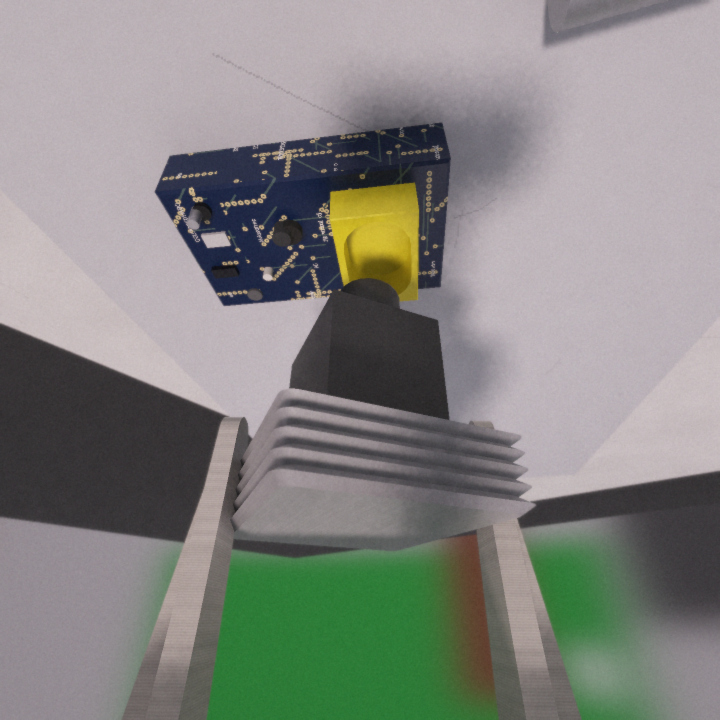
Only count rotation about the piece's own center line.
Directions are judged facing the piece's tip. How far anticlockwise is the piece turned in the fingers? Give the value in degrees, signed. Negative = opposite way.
22.6
